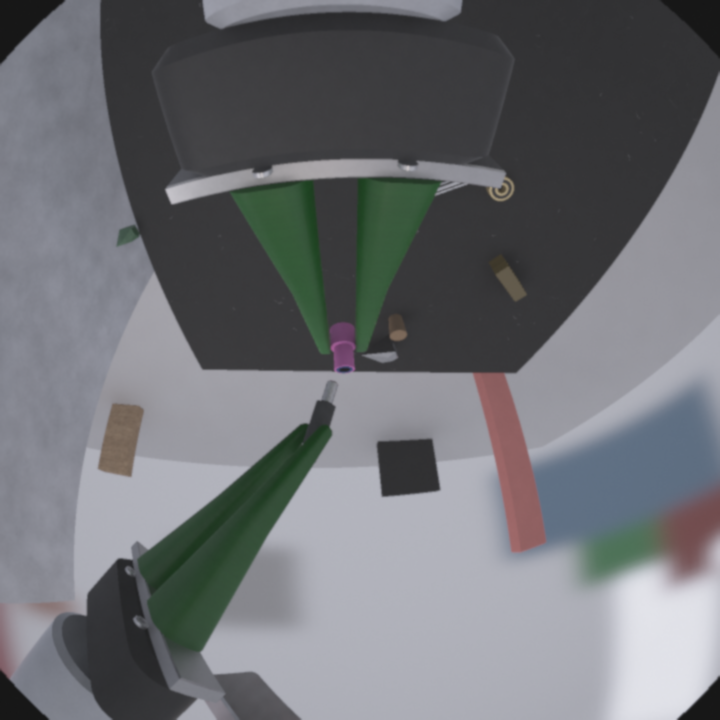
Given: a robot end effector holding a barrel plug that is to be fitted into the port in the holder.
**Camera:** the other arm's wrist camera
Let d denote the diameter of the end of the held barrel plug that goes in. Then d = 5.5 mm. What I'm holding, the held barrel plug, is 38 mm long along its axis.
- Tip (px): (333, 381)
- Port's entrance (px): (344, 369)
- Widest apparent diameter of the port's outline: 12 px
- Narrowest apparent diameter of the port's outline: 5 px
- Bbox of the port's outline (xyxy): [338, 367, 350, 372]
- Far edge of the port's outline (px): (344, 372)
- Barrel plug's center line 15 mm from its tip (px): (323, 412)
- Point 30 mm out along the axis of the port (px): (348, 429)
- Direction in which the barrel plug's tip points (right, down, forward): [0.25, -0.88, 0.39]
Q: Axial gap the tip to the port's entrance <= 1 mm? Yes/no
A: No
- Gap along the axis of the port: 9.0 mm
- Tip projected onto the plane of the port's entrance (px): (332, 364)
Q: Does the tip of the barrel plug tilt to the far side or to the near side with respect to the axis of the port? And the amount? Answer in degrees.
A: Near side, 2°
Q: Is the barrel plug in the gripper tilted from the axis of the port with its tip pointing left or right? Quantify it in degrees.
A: Right, 19°
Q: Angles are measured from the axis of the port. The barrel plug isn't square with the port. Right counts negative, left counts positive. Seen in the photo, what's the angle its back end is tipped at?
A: 19°
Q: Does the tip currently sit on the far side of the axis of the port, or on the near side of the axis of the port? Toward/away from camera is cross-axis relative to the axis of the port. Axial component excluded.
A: Near side
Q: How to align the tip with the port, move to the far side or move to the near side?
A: Far side
